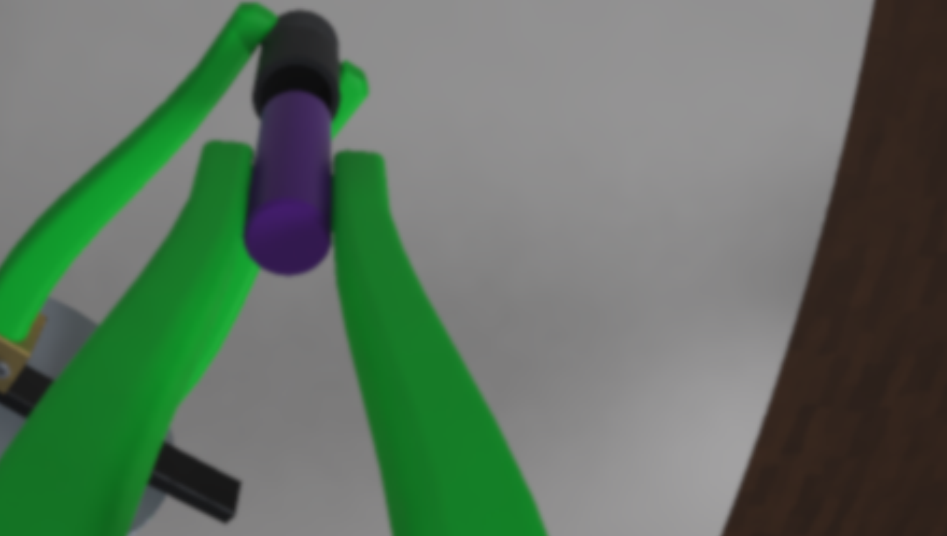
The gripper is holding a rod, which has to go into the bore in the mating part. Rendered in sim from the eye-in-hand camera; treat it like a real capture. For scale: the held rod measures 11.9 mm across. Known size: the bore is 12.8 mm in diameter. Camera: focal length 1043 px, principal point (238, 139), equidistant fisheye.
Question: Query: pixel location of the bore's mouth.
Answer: (296, 98)
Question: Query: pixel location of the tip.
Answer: (295, 123)
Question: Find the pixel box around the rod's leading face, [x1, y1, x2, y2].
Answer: [264, 93, 327, 152]
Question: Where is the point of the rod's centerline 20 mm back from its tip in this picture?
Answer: (292, 175)
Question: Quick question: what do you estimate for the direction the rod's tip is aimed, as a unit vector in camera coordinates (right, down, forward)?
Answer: [0.08, -0.41, 0.91]
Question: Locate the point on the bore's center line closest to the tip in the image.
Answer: (294, 123)
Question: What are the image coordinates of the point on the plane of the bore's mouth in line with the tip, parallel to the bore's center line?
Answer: (297, 98)
